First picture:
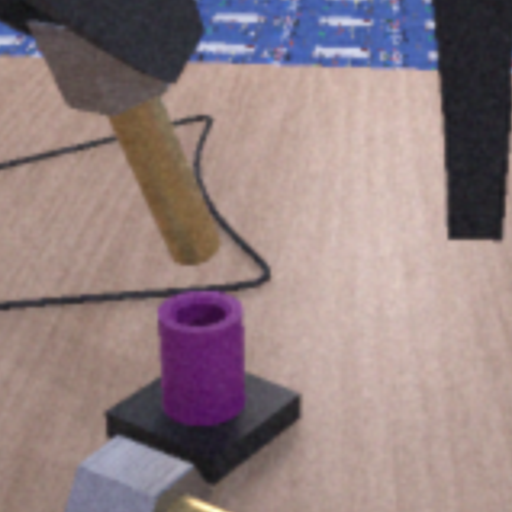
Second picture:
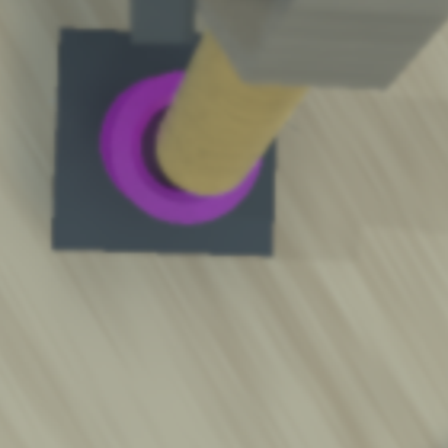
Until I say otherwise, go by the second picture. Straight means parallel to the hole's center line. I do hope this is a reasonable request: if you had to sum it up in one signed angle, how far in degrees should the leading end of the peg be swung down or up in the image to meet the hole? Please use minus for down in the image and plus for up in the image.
+20.6°

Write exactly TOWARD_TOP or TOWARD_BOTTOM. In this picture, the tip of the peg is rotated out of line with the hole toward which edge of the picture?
TOWARD_BOTTOM

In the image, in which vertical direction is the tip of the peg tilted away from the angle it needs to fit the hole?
Down

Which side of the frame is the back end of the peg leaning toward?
Right

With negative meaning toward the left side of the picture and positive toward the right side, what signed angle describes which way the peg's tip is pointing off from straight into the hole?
-4.0°

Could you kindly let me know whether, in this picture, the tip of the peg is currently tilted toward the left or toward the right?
The tip is tilted toward the left.
